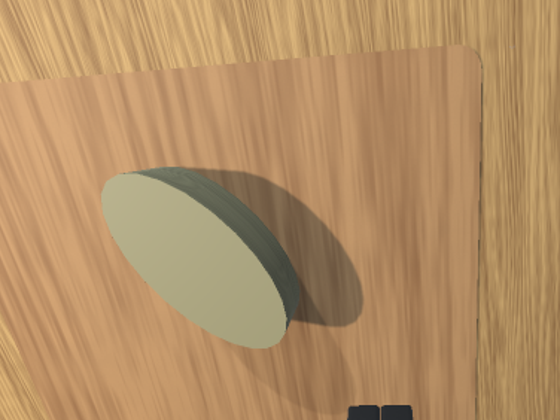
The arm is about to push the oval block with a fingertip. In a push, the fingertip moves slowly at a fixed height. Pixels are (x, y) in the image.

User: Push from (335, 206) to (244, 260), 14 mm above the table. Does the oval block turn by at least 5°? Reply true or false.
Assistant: true
